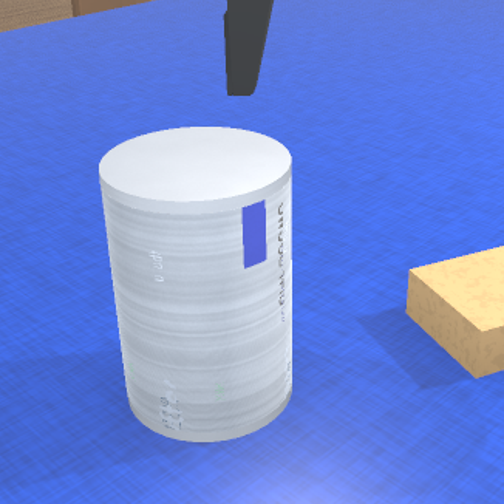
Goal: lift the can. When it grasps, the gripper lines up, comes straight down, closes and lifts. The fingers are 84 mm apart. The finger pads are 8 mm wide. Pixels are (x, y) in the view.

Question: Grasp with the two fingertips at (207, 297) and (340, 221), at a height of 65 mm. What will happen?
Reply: A finger hits the can on the way in.
